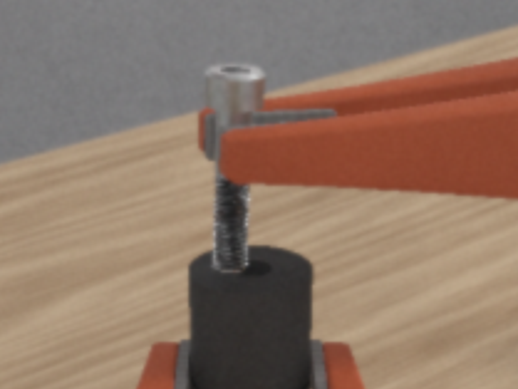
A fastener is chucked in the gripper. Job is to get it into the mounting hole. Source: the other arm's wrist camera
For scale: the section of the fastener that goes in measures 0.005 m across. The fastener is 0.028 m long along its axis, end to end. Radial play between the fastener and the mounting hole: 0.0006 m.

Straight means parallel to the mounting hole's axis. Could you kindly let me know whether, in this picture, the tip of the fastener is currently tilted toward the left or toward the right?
The tip is tilted toward the left.

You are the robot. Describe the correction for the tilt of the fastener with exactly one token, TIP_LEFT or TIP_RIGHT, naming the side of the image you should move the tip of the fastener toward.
TIP_RIGHT

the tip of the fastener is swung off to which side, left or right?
left

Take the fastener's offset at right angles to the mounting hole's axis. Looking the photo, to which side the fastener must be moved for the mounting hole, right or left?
Right

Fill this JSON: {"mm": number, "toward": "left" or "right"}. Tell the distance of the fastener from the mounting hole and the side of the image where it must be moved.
{"mm": 3.0, "toward": "right"}

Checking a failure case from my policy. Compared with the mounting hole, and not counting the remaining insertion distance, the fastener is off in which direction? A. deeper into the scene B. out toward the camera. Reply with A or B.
B

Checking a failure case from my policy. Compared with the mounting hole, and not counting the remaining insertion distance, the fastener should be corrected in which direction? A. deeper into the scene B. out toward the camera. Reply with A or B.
A

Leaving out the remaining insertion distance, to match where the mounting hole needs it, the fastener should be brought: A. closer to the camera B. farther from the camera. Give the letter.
B
